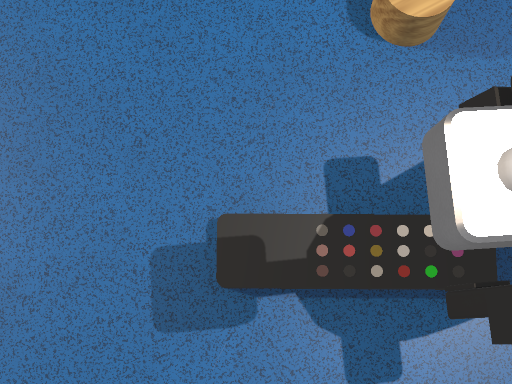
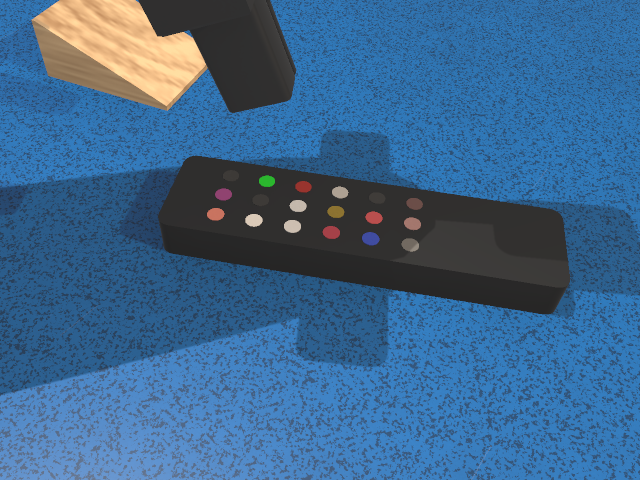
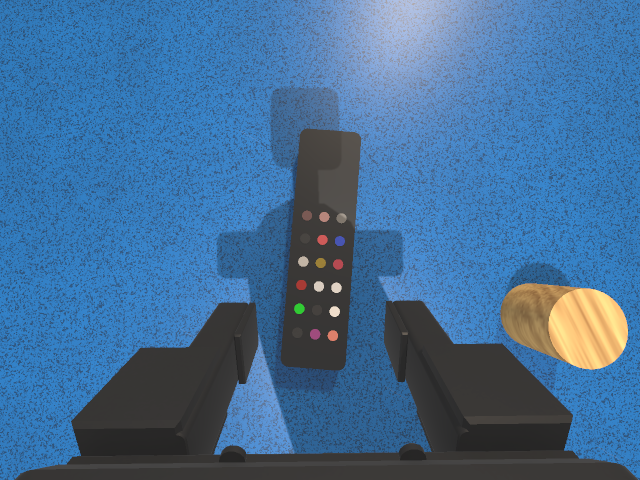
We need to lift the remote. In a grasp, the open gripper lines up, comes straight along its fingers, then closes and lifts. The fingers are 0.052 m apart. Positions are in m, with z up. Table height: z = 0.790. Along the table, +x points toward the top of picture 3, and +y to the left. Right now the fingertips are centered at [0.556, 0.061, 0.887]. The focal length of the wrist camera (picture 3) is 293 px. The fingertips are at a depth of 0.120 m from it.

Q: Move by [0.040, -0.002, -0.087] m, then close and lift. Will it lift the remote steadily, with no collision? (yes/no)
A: yes

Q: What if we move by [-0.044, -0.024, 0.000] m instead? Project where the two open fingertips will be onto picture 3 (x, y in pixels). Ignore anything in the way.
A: [317, 437] and [448, 435]

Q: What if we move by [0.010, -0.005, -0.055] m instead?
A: [284, 287] and [371, 286]
